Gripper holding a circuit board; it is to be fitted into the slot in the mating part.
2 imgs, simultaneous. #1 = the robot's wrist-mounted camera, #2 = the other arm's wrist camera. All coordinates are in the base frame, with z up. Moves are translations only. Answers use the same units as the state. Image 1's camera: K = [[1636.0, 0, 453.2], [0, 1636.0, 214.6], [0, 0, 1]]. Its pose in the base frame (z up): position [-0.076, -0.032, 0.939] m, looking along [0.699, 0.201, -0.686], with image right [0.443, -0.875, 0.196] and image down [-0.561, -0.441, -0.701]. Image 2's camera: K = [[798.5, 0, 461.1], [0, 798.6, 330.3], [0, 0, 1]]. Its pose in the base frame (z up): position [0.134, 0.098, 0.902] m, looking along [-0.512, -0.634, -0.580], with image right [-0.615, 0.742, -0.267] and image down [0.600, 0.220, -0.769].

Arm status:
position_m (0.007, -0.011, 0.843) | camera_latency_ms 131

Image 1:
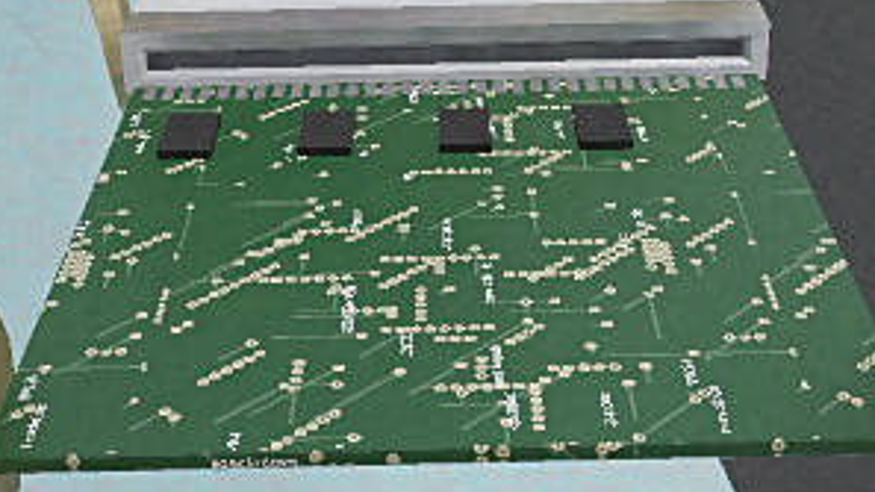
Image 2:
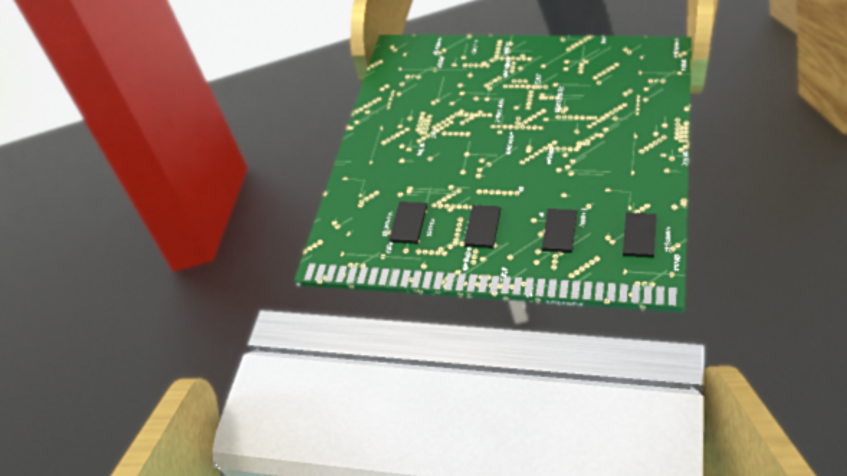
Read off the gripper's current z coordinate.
0.843

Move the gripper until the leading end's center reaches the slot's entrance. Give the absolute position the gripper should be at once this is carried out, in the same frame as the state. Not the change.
(0.015, -0.008, 0.840)
